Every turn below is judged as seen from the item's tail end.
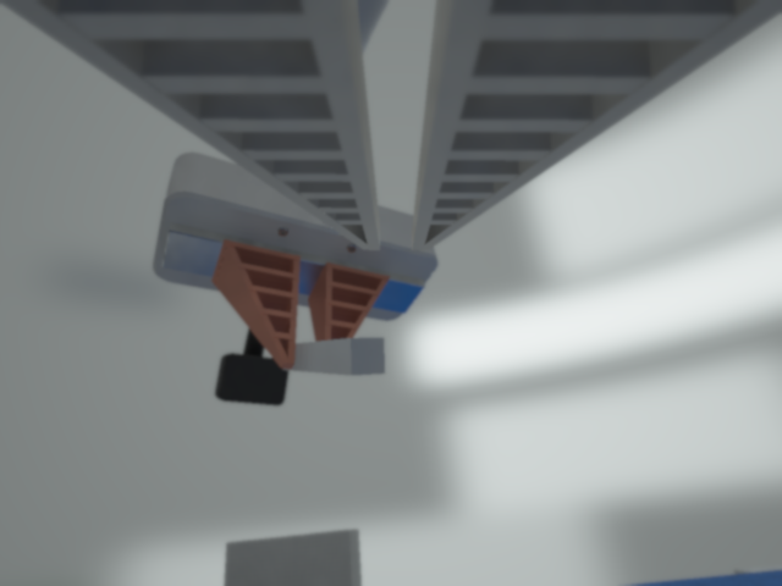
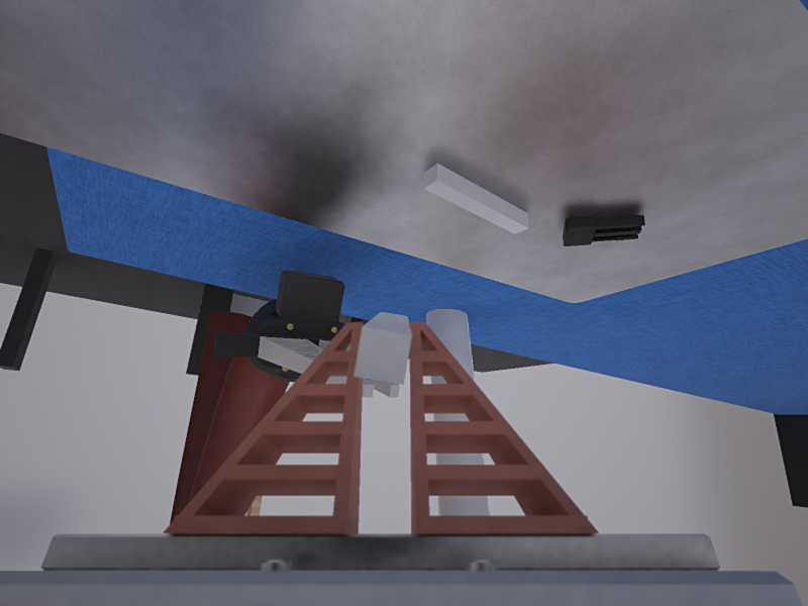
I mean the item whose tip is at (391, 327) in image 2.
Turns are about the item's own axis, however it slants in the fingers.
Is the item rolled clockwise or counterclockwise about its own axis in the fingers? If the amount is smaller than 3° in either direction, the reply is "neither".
Clockwise
